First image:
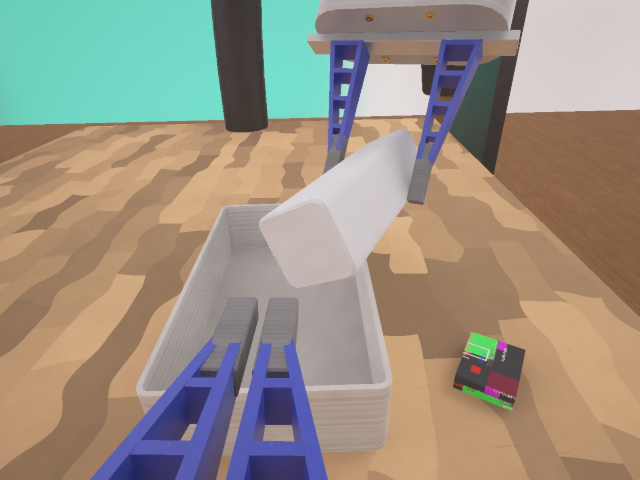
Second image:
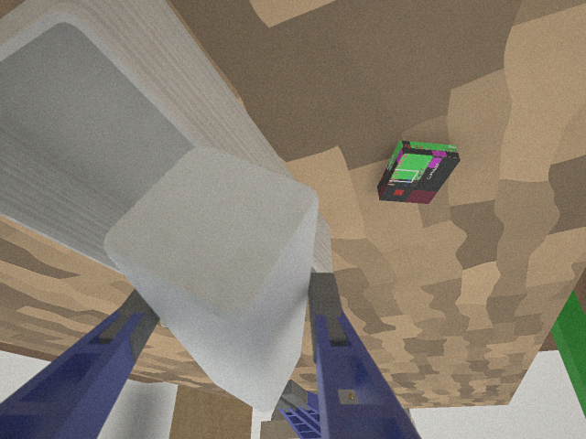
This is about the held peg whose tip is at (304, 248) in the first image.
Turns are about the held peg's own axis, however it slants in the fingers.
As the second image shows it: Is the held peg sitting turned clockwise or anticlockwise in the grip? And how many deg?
27.6° clockwise

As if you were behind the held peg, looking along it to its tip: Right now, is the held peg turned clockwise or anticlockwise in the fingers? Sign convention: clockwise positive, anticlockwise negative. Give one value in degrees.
+27.6

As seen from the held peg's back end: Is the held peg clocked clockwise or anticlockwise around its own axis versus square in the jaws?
Clockwise
